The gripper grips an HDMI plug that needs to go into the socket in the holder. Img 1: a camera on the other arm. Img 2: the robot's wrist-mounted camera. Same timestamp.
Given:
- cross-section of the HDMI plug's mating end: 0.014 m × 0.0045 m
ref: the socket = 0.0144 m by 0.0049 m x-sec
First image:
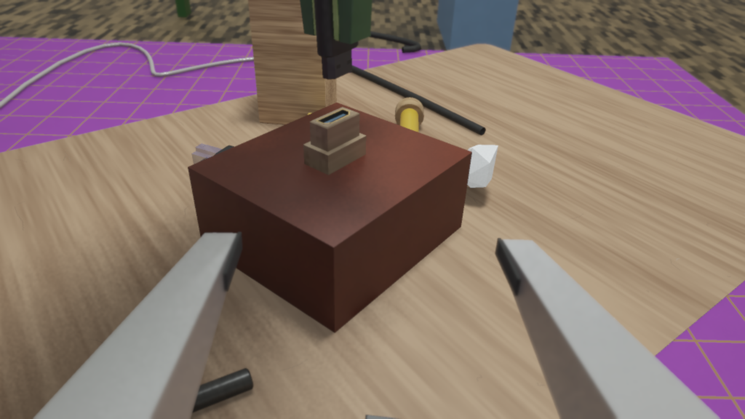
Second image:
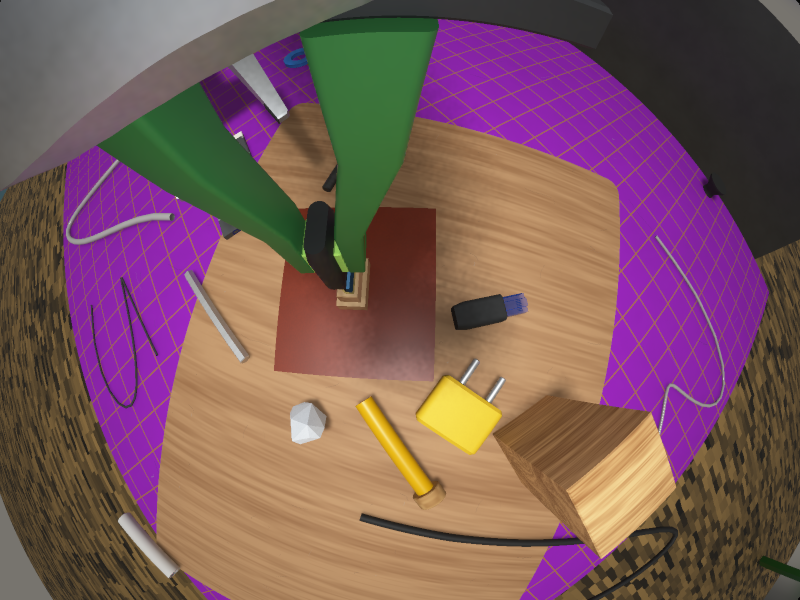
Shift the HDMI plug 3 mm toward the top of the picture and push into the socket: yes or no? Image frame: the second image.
No. Turn the HDMI plug 2° clockwise, as seen from its tail end. Then make that move, and push it straight in.
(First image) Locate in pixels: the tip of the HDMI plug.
(339, 74)
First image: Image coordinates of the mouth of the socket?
(335, 116)
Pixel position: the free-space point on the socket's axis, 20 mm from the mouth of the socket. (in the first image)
(334, 66)
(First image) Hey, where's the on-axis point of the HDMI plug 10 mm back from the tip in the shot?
(338, 47)
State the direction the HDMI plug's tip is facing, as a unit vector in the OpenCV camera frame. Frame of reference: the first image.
[0.01, 0.83, 0.56]
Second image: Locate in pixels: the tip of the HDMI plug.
(340, 271)
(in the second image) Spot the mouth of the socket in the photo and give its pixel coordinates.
(348, 275)
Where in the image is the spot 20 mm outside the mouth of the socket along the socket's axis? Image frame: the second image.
(338, 260)
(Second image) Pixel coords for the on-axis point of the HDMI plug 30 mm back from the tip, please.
(322, 237)
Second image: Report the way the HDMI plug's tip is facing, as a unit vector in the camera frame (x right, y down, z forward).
[0.00, 0.23, 0.97]
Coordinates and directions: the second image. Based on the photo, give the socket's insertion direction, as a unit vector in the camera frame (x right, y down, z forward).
[0.03, 0.20, 0.98]
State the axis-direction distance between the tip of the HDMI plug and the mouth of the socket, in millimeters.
16 mm
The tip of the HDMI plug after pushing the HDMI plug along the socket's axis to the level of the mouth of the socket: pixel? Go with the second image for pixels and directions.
(348, 282)
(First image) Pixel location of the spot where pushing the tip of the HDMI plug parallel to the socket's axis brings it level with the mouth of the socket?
(339, 114)
